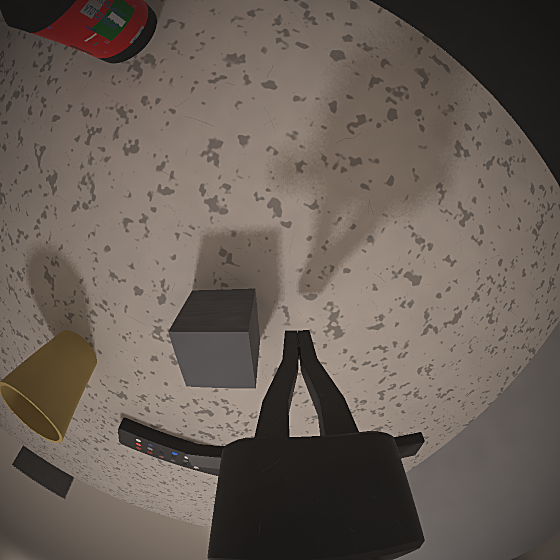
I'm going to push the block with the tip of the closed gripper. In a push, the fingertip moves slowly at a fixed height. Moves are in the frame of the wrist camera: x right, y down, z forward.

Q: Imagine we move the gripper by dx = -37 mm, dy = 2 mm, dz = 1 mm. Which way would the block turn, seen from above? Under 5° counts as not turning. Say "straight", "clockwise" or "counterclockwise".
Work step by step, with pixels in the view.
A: The push goes from (297, 336) to (241, 338).
In the view, it goes mostly left.
The center of mass is at (220, 336).
The push's line passes through the center of mass.
Pushing left, through the center of mass, slides it with almost no turn.
Answer: straight

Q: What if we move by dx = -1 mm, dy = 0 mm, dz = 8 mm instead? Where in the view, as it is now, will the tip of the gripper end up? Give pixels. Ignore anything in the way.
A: (295, 334)

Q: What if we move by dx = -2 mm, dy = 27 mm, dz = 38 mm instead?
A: (290, 358)

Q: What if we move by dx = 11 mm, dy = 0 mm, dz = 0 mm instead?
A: (313, 336)

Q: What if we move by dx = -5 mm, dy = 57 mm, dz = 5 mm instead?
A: (288, 410)

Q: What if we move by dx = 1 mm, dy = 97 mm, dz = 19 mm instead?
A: (294, 442)
